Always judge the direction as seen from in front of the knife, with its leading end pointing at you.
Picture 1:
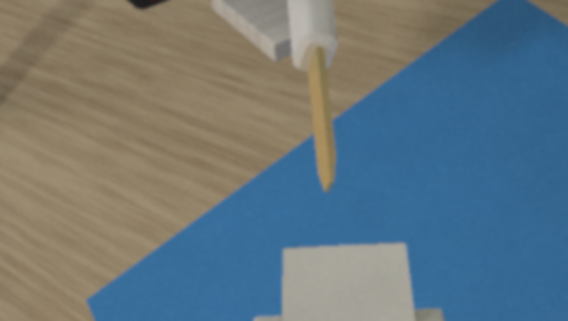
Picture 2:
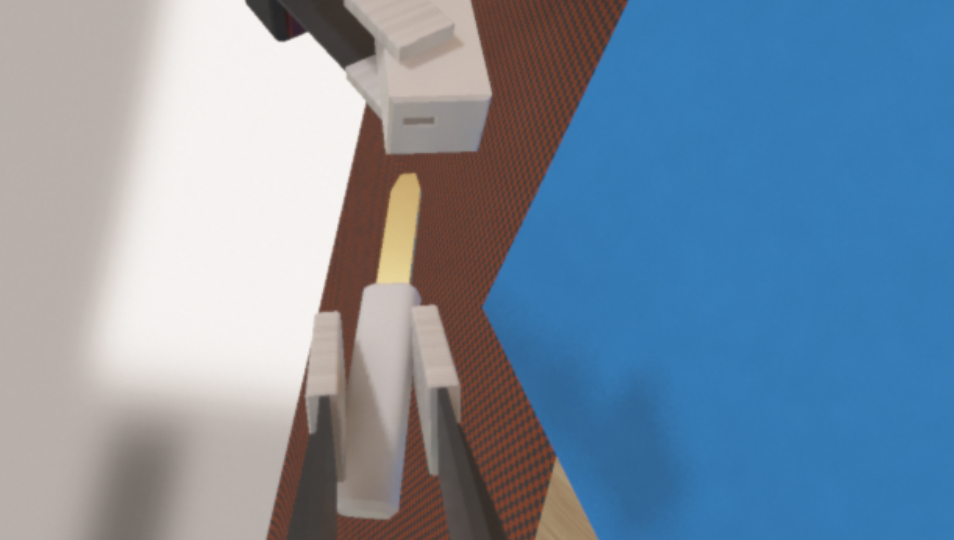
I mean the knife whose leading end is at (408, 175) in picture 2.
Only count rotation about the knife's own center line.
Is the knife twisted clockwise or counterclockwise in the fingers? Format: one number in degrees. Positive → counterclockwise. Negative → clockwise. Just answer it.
-14.9

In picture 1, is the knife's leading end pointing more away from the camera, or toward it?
toward

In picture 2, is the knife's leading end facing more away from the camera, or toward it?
away
